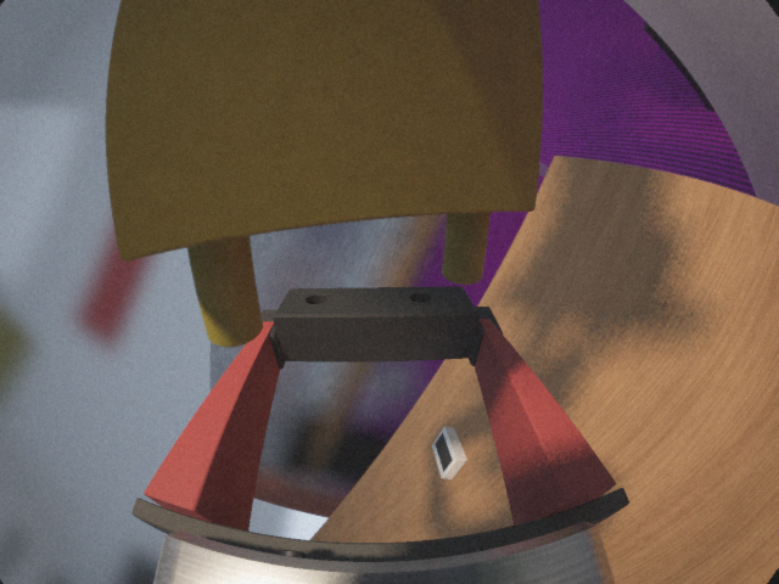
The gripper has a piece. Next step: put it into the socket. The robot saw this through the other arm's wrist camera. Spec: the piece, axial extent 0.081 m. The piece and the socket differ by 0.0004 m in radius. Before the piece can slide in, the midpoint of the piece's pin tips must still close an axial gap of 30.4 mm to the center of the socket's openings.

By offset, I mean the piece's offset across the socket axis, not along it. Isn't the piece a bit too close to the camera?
Yes

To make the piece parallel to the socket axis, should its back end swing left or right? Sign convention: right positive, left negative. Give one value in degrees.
-1.3

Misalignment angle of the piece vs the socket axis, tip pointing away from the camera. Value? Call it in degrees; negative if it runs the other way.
-0.1

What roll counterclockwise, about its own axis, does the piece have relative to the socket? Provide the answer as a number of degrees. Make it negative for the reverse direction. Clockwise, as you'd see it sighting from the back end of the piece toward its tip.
30.0

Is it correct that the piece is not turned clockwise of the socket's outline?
Yes

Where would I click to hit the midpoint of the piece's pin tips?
x=368, y=301

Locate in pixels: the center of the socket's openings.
x=368, y=298

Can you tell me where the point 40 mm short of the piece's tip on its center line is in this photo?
x=372, y=37

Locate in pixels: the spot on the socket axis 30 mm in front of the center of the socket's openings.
x=367, y=222

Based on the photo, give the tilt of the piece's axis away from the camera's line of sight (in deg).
63.7°

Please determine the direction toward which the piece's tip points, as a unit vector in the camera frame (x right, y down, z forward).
[-0.02, 0.91, 0.42]

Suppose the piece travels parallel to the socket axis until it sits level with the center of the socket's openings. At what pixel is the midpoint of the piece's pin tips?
x=372, y=426
